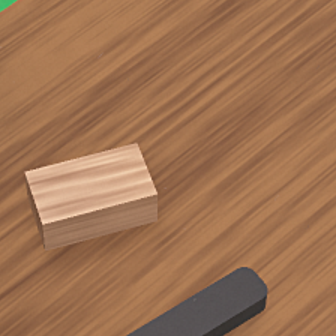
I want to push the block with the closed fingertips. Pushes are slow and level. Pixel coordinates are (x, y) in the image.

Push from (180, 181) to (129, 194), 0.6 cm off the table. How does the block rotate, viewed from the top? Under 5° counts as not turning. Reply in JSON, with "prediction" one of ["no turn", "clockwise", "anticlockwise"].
{"prediction": "no turn"}
